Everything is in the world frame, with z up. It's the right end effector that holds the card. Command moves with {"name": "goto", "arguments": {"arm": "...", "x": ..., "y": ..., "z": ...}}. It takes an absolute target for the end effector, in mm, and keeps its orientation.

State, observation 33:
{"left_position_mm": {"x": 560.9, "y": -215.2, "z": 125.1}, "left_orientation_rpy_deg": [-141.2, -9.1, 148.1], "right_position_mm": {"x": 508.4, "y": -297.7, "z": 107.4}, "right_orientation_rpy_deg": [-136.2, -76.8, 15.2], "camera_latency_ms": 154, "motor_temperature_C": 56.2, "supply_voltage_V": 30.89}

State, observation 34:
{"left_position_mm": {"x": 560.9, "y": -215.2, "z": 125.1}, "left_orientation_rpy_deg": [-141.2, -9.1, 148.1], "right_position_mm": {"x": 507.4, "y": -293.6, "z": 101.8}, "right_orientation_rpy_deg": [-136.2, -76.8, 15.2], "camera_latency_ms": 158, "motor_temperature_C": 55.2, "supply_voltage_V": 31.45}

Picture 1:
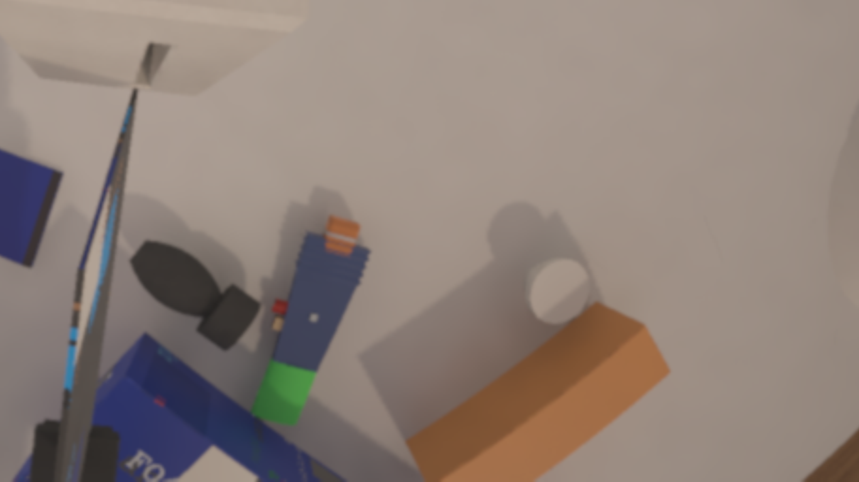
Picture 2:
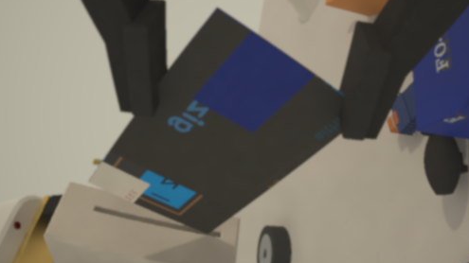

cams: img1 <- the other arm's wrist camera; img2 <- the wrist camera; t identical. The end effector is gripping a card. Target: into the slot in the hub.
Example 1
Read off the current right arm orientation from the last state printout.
[-136.2, -76.8, 15.2]
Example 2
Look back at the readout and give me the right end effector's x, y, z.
{"x": 507.4, "y": -293.6, "z": 101.8}
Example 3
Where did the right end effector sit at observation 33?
{"x": 508.4, "y": -297.7, "z": 107.4}
